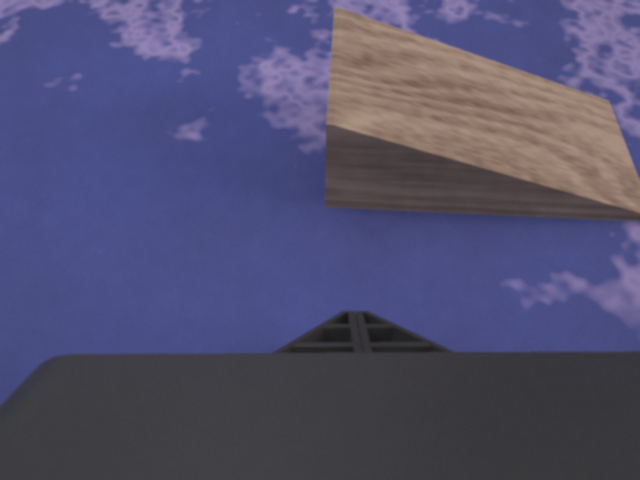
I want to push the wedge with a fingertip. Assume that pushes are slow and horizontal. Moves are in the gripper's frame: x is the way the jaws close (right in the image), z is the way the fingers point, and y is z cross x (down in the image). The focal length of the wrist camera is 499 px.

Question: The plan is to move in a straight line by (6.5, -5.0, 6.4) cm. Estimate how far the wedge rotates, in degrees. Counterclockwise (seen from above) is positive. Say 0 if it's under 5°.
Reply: 33
